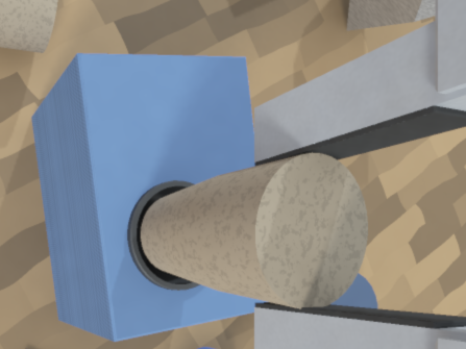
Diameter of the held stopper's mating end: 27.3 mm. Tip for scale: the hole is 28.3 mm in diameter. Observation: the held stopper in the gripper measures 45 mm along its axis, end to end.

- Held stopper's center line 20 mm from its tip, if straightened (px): [218, 228]
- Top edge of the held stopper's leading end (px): [171, 195]
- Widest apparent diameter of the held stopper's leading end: 77 px
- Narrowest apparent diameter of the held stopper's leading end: 65 px
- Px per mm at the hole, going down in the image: 3.5
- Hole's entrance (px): [180, 235]
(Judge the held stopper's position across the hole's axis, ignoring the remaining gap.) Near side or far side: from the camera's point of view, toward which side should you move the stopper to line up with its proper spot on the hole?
Far side
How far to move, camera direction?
4 mm away from the camera.
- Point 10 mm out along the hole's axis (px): [201, 232]
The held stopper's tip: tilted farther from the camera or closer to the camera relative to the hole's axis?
Closer
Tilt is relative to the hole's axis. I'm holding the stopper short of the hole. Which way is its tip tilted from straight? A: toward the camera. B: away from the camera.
A
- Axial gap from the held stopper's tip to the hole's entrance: 3 mm
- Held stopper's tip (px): [174, 234]
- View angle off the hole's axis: 32°
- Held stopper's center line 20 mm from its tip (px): [223, 233]
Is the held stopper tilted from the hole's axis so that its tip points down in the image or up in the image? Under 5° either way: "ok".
ok
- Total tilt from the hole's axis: 5°
